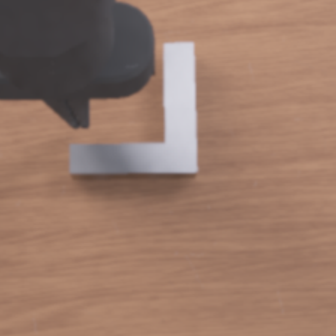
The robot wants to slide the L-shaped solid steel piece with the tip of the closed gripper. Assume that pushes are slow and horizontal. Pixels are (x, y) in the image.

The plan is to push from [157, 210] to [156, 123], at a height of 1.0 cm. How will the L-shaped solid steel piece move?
It slides along with almost no turn.
